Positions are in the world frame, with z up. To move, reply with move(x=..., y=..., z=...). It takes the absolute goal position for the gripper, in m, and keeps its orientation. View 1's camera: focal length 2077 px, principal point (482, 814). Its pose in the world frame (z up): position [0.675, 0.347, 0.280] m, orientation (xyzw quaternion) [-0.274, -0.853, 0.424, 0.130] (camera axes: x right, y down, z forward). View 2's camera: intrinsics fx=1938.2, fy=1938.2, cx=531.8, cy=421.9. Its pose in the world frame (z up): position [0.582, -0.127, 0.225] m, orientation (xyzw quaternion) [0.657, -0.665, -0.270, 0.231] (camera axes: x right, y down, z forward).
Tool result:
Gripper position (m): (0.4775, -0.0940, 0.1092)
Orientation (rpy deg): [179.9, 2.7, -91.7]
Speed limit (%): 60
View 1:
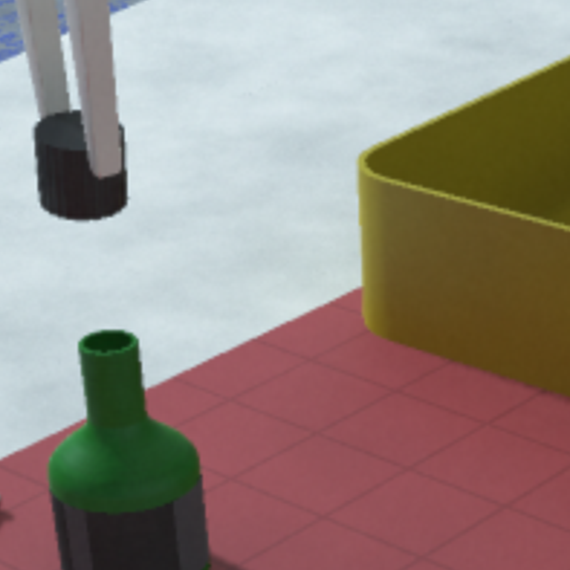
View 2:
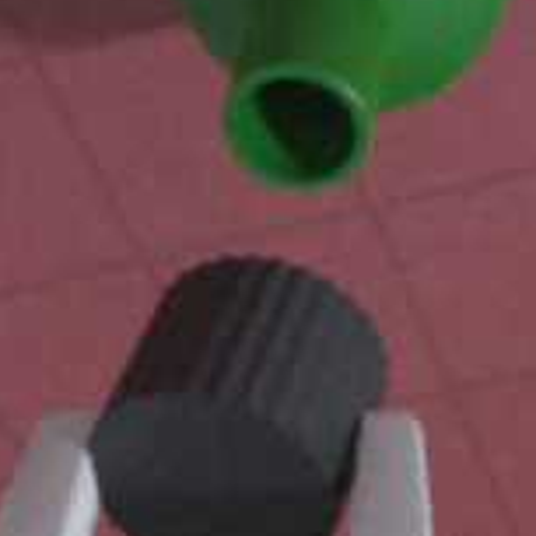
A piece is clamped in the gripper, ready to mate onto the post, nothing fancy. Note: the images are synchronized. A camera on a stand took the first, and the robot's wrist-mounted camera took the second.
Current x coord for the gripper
0.4775 m
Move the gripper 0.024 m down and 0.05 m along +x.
move(x=0.5275, y=-0.0940, z=0.0852)
